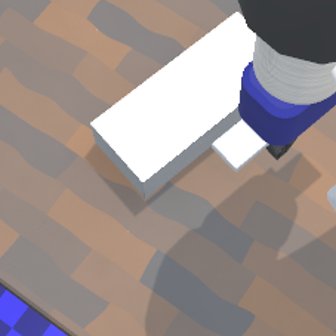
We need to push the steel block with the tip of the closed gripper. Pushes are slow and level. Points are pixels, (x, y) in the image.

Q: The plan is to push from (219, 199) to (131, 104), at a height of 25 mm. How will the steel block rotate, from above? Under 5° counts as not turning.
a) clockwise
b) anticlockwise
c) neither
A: a
